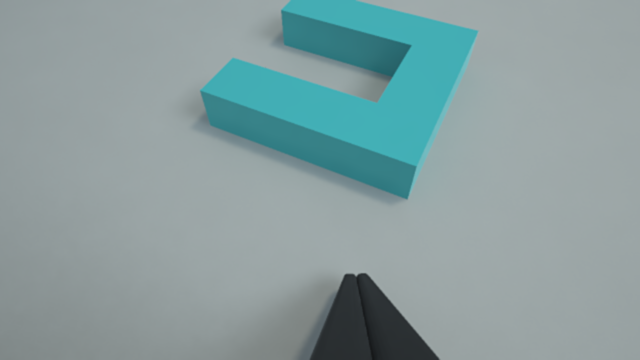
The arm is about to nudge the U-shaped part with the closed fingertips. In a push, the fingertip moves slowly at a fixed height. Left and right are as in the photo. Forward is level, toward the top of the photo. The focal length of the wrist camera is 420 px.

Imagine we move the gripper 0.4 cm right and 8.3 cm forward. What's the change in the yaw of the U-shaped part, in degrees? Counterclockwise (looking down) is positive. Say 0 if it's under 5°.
0
